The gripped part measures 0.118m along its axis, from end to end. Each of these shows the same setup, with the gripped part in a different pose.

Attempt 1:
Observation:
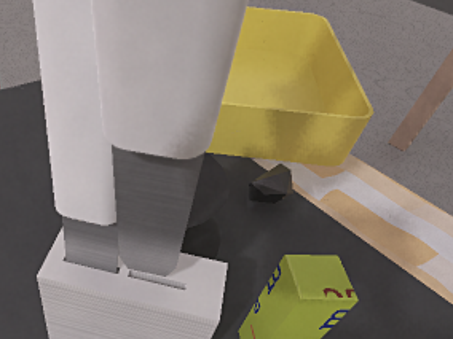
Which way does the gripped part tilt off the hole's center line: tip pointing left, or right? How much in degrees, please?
Right, 2°
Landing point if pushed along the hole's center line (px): [145, 277]

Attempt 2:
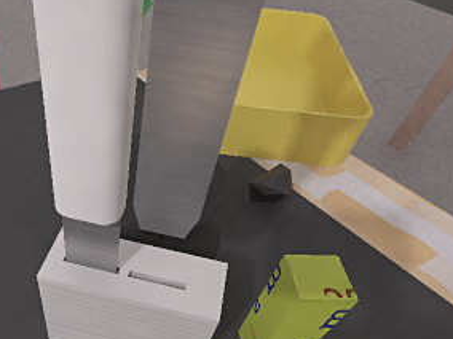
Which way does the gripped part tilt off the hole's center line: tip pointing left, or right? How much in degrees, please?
0°
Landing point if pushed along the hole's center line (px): [152, 282]

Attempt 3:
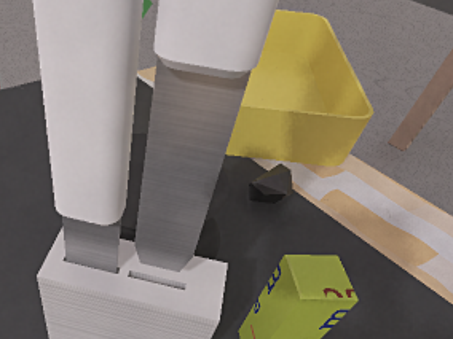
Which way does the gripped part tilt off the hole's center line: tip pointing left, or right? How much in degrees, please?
0°
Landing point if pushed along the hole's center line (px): [157, 280]
